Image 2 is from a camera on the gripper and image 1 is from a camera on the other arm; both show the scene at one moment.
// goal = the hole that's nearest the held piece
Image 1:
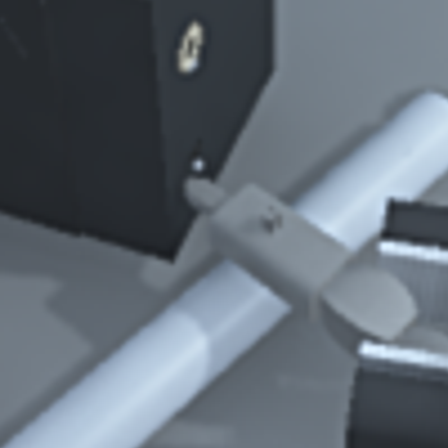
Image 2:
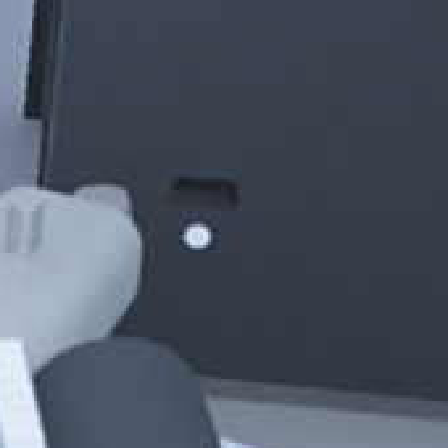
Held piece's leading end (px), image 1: (187, 182)
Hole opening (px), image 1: (196, 151)
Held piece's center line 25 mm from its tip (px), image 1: (286, 254)
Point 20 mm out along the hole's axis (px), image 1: (293, 180)
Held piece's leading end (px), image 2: (114, 192)
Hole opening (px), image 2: (203, 193)
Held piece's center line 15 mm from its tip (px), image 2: (47, 268)
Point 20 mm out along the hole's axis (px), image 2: (216, 315)
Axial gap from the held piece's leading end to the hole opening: 1.5 mm
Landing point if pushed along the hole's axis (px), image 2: (114, 183)
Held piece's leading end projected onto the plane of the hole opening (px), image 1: (180, 179)
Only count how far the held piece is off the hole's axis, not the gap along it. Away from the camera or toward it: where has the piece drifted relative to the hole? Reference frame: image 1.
Toward it
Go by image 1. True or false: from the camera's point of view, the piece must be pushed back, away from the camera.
True
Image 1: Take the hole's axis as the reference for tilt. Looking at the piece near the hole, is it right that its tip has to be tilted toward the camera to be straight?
Yes
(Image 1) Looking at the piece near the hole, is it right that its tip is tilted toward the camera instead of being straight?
No
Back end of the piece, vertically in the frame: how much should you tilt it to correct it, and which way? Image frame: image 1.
17°, up
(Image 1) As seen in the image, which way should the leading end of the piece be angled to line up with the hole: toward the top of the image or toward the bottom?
bottom
